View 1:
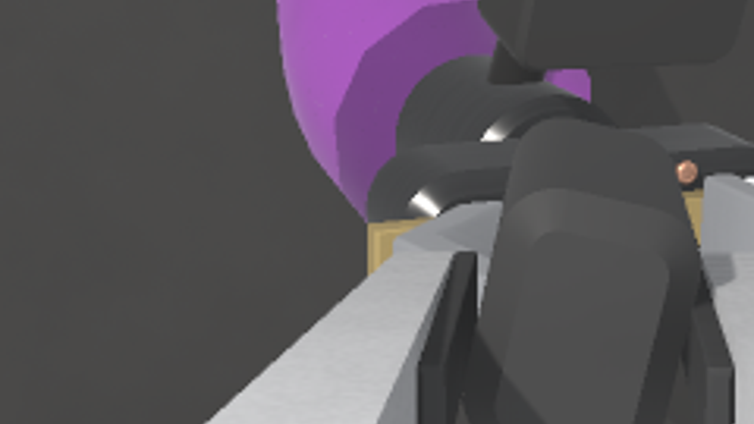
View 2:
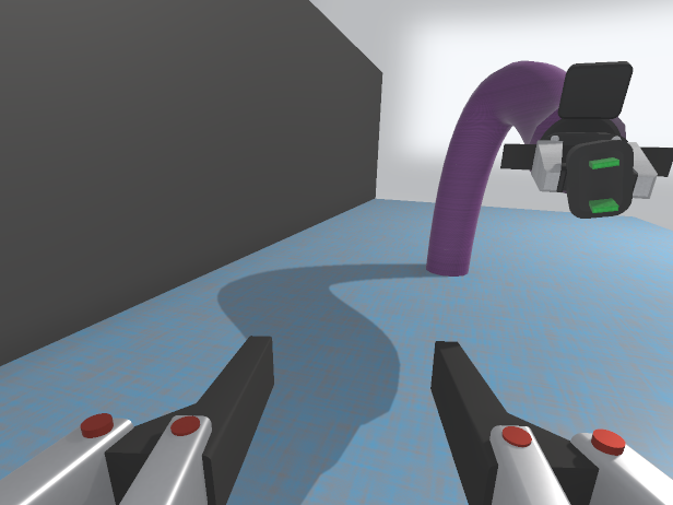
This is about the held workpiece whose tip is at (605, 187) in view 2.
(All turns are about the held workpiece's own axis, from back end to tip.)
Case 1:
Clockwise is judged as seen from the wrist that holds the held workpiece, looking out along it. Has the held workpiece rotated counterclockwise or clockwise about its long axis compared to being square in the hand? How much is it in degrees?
13° clockwise
